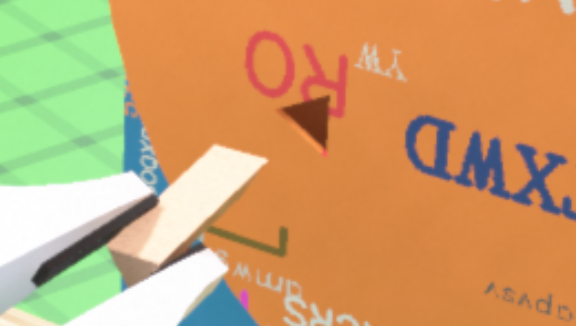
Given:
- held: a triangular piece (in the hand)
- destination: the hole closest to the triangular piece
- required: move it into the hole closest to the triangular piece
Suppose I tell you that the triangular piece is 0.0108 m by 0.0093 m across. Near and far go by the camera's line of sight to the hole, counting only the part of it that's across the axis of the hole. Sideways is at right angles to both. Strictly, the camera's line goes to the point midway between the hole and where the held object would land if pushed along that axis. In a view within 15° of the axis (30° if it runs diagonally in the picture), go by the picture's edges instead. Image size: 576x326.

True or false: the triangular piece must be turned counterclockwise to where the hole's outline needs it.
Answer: True

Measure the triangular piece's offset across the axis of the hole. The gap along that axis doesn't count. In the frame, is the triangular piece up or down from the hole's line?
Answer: It's up from the line in the frame.

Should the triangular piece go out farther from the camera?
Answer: No

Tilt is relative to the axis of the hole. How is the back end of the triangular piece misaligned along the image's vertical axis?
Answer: Tilted down

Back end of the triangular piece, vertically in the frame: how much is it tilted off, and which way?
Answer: 4°, down
